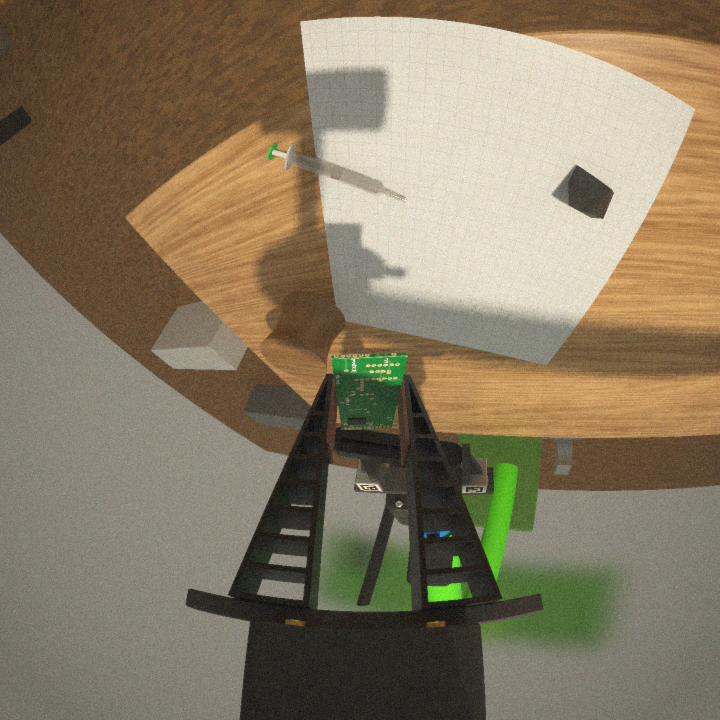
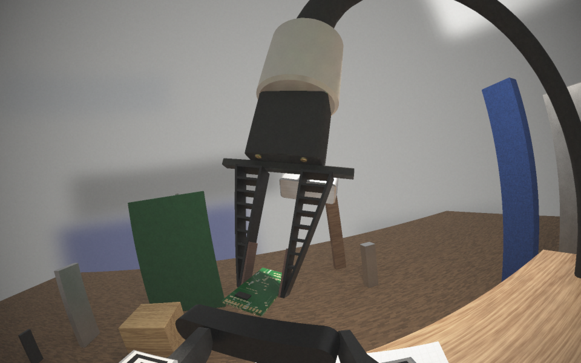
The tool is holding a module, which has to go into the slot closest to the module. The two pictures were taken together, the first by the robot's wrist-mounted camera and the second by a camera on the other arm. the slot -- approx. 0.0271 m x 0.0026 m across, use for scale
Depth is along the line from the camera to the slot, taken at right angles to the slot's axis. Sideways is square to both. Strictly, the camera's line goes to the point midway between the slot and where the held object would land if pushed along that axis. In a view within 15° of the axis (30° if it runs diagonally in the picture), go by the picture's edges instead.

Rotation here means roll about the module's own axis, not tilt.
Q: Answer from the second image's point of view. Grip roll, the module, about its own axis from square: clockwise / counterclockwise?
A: Clockwise
